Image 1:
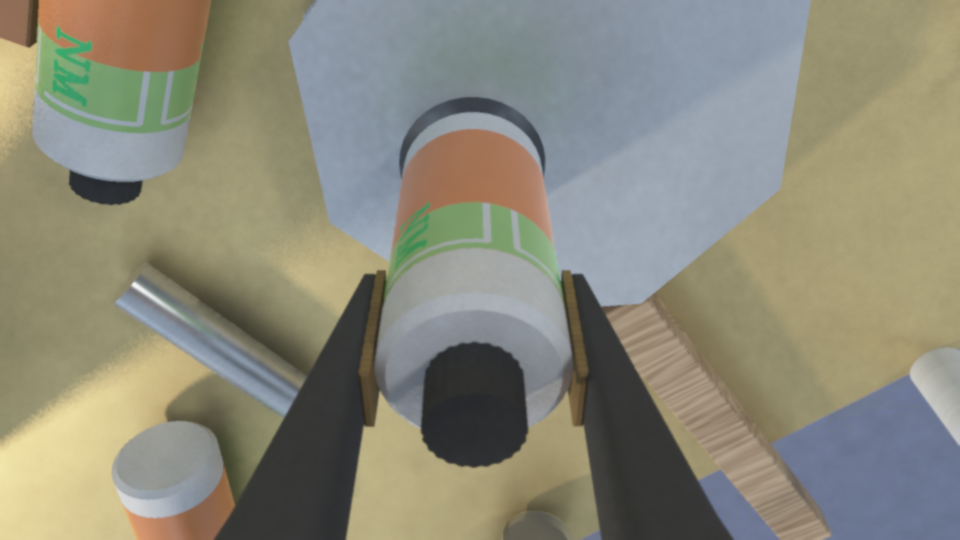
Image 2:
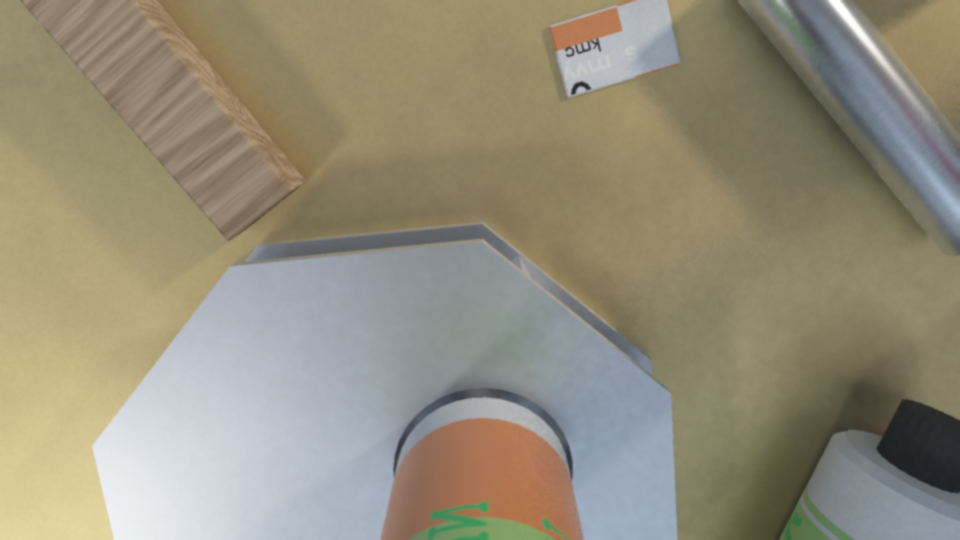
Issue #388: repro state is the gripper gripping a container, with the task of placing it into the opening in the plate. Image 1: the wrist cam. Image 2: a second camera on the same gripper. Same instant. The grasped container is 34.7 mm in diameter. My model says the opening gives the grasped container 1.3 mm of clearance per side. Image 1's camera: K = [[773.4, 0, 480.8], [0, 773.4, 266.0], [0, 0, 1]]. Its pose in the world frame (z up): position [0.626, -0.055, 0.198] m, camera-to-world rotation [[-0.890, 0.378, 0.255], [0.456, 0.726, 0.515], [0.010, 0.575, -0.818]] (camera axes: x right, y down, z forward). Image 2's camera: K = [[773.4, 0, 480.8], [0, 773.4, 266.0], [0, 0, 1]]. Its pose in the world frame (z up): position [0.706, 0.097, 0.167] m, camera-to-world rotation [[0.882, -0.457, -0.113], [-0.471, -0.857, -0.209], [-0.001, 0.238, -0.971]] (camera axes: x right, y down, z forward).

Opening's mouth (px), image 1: (472, 165)
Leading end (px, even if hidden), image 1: (472, 173)
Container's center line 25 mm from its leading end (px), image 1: (473, 225)
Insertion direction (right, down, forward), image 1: [-0.01, -0.57, 0.82]
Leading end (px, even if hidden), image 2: (482, 472)
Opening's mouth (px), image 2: (483, 471)
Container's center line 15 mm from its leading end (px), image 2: (482, 513)
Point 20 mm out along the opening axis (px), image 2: (483, 526)
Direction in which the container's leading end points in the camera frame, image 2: [0.00, -0.24, 0.97]
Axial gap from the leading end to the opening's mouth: 2 mm
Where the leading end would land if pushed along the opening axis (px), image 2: (482, 467)
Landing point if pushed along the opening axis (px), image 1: (472, 169)

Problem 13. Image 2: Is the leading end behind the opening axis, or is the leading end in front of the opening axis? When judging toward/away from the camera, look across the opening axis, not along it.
In front

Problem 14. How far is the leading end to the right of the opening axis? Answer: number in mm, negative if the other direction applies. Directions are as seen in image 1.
0
